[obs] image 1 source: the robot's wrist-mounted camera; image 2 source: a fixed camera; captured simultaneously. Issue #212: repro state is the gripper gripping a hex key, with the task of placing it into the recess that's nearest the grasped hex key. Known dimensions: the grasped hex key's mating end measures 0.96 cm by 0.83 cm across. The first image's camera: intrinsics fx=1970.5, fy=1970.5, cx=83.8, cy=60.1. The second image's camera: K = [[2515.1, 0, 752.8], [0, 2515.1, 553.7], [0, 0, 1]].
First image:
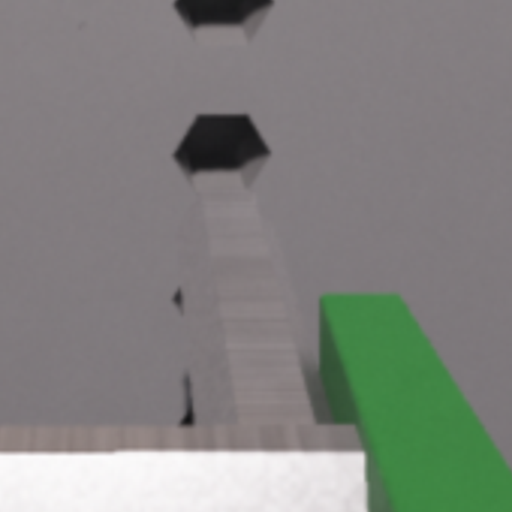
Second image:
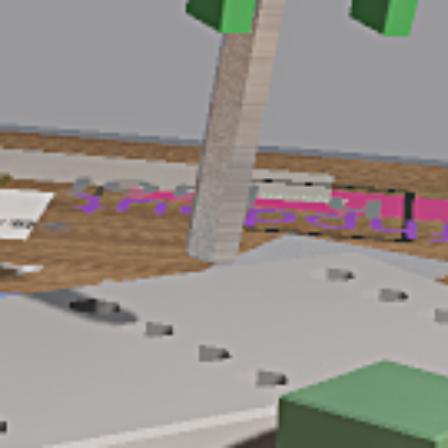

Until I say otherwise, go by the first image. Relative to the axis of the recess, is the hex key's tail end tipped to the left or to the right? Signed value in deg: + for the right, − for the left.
-1
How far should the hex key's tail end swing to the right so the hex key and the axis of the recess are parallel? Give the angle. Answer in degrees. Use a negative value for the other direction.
1
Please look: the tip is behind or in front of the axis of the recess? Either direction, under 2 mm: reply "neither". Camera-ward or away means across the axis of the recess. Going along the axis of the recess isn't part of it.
neither
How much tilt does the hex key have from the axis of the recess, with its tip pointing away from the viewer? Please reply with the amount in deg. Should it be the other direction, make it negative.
9
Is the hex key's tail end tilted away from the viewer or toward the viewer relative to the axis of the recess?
toward
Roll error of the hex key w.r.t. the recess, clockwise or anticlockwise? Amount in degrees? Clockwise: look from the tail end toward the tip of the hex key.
0 degrees
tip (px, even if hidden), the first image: (225, 229)
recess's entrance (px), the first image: (222, 154)
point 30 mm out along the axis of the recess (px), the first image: (256, 278)
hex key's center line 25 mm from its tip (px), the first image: (241, 306)
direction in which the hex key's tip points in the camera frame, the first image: [0.02, -0.17, 0.99]
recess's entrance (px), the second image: (203, 353)
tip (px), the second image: (209, 255)
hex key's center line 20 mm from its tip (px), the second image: (229, 145)
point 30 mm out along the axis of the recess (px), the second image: (208, 182)
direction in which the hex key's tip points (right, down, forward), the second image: [-0.26, 0.88, 0.40]
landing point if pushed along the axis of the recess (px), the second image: (206, 350)
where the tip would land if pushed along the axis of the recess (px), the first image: (208, 163)
